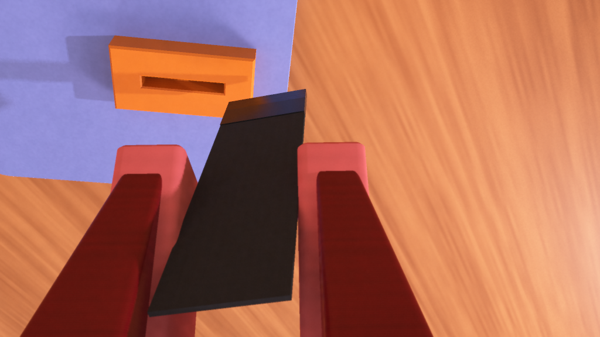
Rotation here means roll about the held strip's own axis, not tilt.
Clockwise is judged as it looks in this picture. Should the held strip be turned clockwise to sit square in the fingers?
yes

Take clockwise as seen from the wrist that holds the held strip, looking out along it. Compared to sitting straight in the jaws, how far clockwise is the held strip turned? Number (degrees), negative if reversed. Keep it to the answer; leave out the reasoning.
-11
